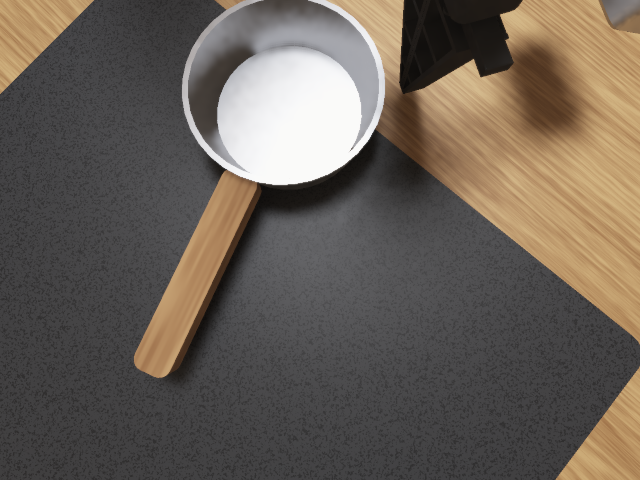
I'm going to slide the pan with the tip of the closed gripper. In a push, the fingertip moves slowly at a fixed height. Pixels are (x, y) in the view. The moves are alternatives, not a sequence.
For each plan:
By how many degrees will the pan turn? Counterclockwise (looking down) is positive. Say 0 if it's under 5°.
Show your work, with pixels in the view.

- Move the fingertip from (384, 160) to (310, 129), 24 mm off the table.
Center of mass: (280, 120)
Looking along the push, its line passes 1 mm left of the center of mass.
That leaves almost no lever to turn it.
Answer: 0

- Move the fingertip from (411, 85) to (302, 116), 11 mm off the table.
Center of mass: (280, 120)
The line of the push goes through the center of mass.
That leaves almost no lever to turn it.
Answer: 0
